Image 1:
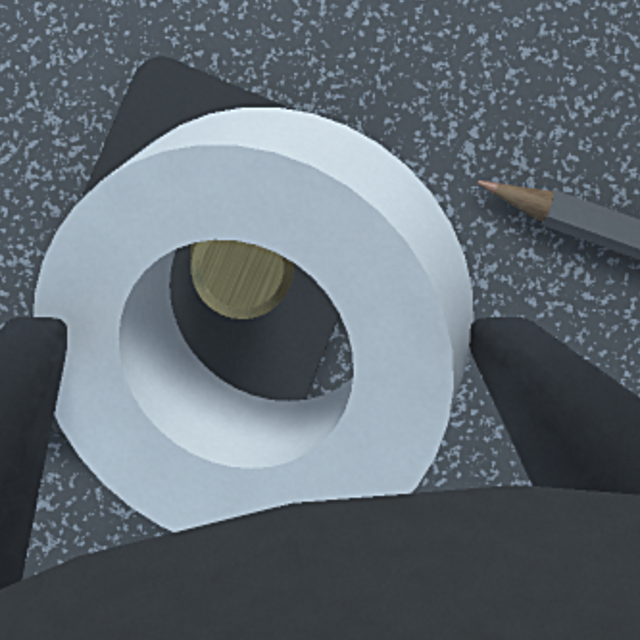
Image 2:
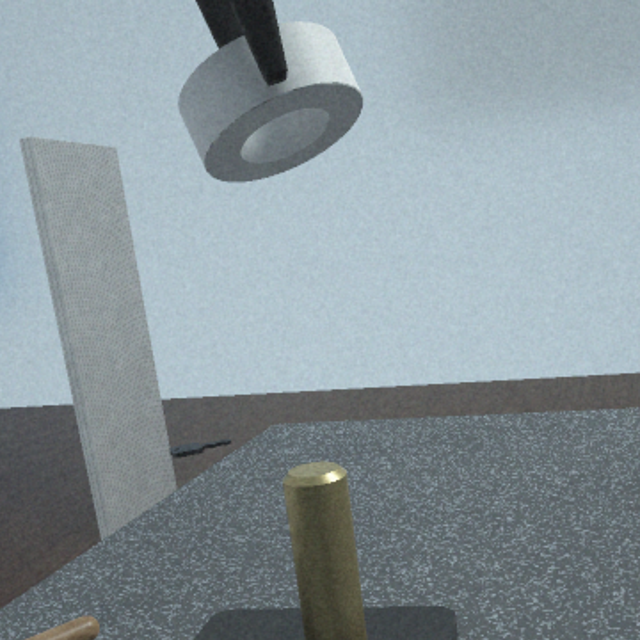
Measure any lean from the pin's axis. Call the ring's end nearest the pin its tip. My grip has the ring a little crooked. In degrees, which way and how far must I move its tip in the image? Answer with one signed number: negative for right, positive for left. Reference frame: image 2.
17°
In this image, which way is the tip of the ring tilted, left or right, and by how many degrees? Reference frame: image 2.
Right, 17 degrees
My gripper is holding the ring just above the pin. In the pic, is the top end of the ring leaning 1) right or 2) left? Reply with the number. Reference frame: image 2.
2
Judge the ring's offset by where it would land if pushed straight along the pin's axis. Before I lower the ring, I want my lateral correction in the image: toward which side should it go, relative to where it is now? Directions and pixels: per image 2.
The left.
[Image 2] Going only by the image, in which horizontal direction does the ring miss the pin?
Rightward
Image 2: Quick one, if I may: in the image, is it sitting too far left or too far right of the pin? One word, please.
right
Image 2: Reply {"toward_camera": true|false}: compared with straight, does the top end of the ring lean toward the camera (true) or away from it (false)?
{"toward_camera": false}
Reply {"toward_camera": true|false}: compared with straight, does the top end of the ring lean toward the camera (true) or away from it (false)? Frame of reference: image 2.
{"toward_camera": false}
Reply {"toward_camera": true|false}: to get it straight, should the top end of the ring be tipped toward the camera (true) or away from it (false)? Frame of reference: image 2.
{"toward_camera": true}
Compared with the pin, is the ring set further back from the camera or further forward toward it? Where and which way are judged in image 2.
Further back
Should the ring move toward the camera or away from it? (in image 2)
toward
